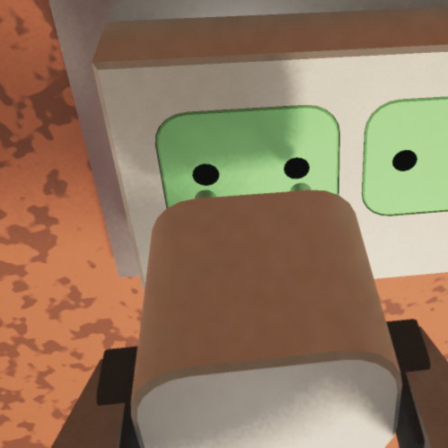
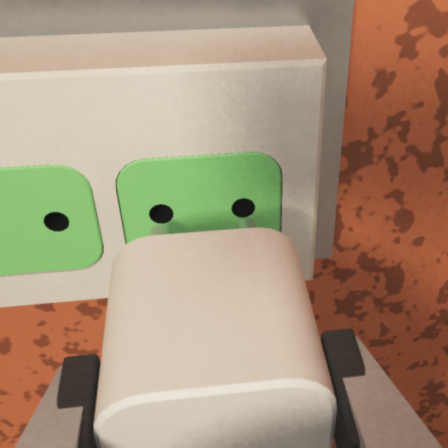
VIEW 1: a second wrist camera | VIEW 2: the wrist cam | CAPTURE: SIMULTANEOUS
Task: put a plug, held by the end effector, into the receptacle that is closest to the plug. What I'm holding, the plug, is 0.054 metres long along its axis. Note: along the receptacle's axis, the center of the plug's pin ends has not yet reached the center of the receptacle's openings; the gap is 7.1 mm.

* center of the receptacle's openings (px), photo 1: (251, 171)
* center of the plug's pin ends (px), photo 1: (253, 193)
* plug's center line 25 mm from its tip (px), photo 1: (260, 278)
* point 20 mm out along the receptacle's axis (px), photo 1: (256, 231)
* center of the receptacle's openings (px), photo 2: (202, 211)
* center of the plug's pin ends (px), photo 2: (203, 227)
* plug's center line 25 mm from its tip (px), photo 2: (209, 307)
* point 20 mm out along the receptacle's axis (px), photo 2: (206, 267)
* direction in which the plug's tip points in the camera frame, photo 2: [-0.14, -0.60, 0.79]
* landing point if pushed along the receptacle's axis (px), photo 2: (202, 208)
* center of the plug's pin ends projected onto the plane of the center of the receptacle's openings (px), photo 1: (251, 173)
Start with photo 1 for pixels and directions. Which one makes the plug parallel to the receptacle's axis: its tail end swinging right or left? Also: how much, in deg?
0°
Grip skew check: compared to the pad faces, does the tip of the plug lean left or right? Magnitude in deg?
0°
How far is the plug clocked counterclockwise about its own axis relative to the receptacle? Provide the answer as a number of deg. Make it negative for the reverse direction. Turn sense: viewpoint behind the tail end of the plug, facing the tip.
0
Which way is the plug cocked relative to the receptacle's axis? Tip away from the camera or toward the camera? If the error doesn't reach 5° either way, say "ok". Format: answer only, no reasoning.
ok
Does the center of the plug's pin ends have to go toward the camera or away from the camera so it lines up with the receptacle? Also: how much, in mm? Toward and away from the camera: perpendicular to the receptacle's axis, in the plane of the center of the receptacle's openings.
toward, 0.6 mm
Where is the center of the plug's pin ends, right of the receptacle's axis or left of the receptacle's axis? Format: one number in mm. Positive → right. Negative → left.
0.0
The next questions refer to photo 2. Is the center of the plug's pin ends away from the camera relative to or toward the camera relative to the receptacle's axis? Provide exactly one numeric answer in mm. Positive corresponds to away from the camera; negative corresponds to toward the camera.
-0.6
